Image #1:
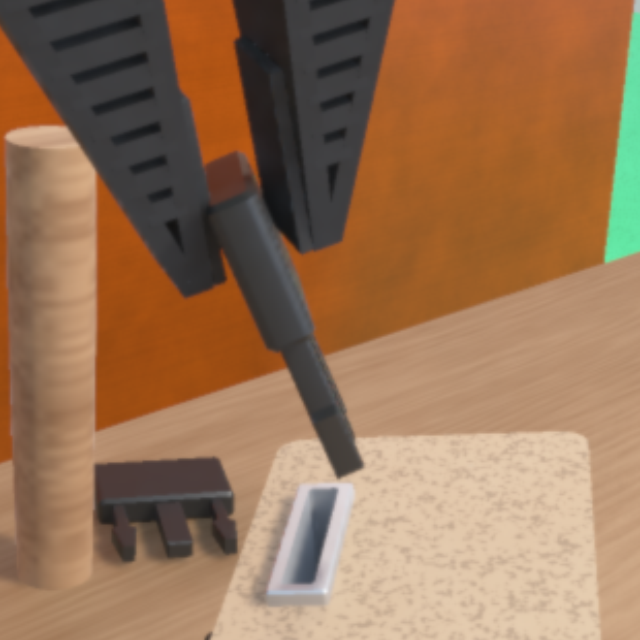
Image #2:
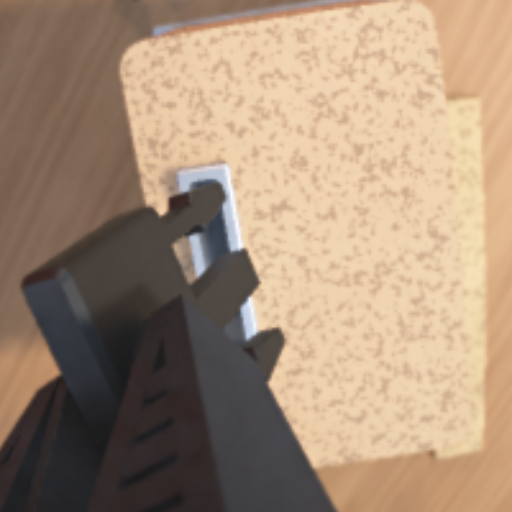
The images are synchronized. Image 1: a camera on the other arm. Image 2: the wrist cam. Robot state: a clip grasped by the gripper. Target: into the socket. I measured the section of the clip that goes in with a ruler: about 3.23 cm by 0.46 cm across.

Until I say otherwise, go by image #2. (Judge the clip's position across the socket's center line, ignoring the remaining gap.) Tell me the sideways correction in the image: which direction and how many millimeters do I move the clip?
Left, 3.9 mm

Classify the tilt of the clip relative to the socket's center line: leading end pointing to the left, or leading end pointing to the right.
Right

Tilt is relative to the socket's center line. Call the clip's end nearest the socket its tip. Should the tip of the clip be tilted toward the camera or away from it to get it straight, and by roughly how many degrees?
Away from the camera, 6°

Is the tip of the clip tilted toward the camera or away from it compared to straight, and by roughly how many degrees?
Toward the camera, 6°

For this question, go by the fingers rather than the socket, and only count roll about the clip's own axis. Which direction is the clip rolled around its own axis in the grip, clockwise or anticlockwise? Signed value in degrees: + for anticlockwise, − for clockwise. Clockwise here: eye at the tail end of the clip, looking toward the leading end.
-16

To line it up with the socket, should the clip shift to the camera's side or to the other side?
the other side

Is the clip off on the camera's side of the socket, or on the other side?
the camera's side

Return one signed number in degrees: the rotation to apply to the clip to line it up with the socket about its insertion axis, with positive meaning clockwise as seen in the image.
13

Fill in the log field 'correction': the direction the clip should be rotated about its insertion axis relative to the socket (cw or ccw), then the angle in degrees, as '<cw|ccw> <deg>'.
cw 13
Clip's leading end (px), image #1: x=341, y=441
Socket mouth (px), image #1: x=311, y=533
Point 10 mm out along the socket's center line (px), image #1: x=305, y=476
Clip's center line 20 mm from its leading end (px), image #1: x=292, y=329
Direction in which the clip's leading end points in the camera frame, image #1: [0.38, 0.88, 0.29]
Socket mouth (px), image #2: x=219, y=267
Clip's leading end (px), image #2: x=242, y=267
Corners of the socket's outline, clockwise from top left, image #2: x=188, y=182, x=217, y=178, x=247, y=346, x=220, y=350
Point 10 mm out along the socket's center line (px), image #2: x=215, y=287
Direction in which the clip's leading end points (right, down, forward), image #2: [0.32, -0.27, 0.91]
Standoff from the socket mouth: 13.9 mm
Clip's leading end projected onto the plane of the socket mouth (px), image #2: x=245, y=241
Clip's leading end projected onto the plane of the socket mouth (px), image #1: x=348, y=520
